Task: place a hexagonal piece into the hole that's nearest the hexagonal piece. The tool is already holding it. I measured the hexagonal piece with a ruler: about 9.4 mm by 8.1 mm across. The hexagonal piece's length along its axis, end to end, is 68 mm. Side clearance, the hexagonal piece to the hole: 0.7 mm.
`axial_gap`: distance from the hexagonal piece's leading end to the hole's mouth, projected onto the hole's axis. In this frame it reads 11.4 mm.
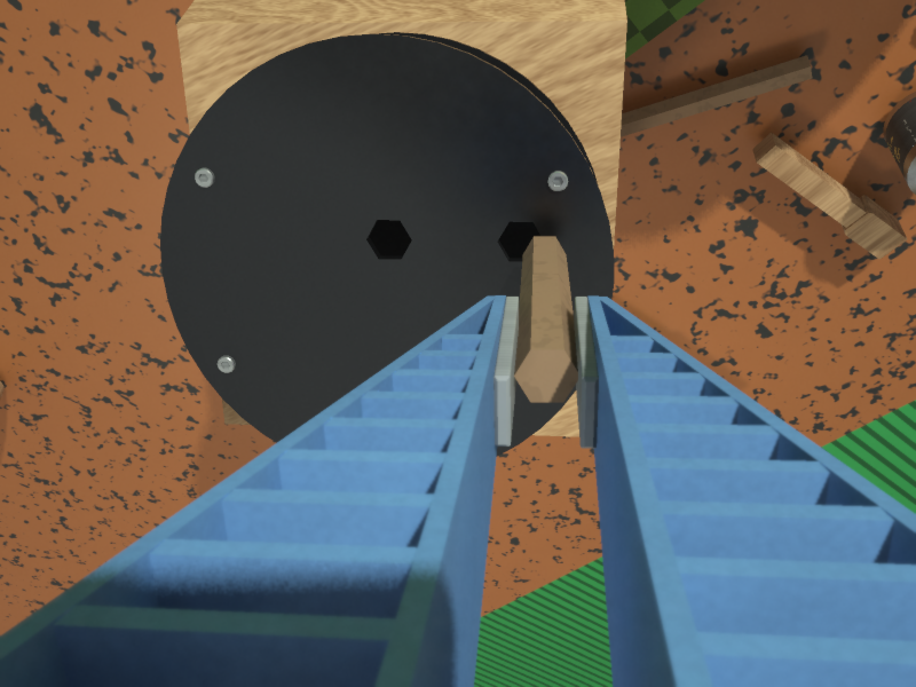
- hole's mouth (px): [520, 242]
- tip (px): [544, 254]
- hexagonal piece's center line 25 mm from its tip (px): [545, 287]
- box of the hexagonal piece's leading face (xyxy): [524, 236, 564, 272]
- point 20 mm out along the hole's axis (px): [518, 265]
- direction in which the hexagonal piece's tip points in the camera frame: [0.09, -0.35, 0.93]
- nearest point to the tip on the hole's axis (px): [519, 254]
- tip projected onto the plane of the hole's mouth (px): [544, 241]
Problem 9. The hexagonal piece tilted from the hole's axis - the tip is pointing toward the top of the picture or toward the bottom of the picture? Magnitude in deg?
0°
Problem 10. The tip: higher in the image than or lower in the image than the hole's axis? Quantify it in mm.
0 mm
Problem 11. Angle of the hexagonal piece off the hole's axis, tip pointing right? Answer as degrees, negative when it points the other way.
0
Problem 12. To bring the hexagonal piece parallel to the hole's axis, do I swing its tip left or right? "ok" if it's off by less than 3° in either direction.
ok
